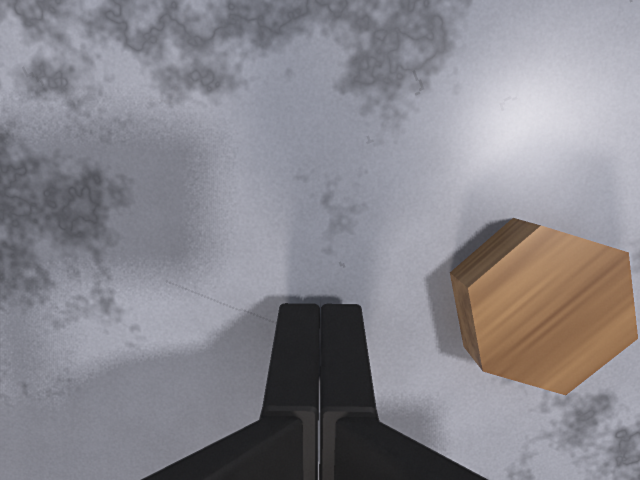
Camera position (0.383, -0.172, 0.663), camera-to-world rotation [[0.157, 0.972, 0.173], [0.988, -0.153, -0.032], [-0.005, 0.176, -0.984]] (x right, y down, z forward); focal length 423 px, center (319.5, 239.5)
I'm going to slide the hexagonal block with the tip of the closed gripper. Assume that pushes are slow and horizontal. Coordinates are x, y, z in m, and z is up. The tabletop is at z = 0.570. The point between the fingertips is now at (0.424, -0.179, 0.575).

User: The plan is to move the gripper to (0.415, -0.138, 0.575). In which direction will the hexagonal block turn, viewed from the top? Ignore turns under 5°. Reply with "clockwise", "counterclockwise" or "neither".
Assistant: clockwise

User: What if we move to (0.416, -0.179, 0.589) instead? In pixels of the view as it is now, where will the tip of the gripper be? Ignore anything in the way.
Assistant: (312, 345)

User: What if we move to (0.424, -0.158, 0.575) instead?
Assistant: (413, 338)
